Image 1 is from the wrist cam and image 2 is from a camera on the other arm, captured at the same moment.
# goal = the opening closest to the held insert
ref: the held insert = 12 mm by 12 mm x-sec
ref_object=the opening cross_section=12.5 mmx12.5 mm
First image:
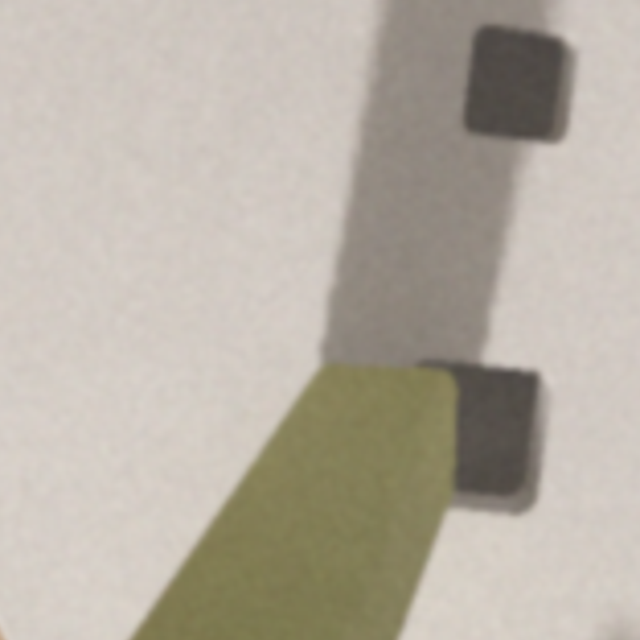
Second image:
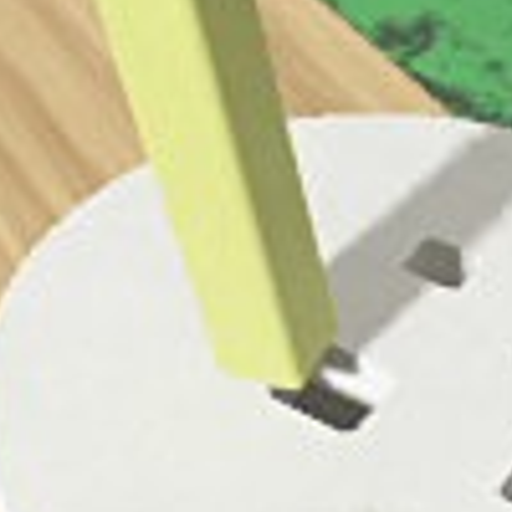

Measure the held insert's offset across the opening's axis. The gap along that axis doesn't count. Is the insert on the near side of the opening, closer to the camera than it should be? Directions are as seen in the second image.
No
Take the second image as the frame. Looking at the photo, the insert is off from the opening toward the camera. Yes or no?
No
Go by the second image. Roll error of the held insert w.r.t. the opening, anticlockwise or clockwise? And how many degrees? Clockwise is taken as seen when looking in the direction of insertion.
anticlockwise, 6 deg
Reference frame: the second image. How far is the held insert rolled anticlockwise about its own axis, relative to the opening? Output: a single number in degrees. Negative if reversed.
6
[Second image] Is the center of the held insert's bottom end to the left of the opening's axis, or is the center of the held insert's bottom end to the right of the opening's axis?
left
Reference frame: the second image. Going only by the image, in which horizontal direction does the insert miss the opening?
Leftward
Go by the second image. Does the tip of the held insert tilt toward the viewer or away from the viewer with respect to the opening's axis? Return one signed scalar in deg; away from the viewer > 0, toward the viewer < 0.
2
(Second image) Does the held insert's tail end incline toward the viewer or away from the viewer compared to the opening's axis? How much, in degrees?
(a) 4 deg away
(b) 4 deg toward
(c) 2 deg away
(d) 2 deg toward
d
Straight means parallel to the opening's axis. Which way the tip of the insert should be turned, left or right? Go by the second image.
It should be turned to the left.
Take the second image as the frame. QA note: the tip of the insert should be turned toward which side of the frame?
Left
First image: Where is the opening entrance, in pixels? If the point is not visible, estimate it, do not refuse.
(473, 437)
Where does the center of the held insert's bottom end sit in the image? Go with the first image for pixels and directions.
(383, 435)
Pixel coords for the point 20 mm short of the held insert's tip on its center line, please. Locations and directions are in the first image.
(342, 515)
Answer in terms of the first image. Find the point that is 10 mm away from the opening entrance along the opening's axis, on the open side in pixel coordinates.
(488, 460)
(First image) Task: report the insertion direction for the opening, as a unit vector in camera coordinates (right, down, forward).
[-0.04, -0.24, 0.97]
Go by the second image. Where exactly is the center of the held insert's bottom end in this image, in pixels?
(278, 349)
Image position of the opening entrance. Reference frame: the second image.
(332, 385)
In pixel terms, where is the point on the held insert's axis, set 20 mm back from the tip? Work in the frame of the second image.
(242, 225)
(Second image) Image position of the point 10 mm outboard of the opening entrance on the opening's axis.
(339, 324)
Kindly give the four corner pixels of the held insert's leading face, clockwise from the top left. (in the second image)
(258, 308), (342, 324), (300, 393), (214, 373)
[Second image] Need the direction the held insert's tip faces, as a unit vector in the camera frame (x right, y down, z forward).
[0.21, 0.75, 0.63]
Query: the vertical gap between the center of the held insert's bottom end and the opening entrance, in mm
2.0 mm
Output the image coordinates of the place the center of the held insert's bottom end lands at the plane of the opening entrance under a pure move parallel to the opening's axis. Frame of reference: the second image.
(277, 360)
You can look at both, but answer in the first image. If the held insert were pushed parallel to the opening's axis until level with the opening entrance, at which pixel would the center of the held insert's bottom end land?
(381, 431)
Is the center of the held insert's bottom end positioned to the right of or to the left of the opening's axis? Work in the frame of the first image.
left
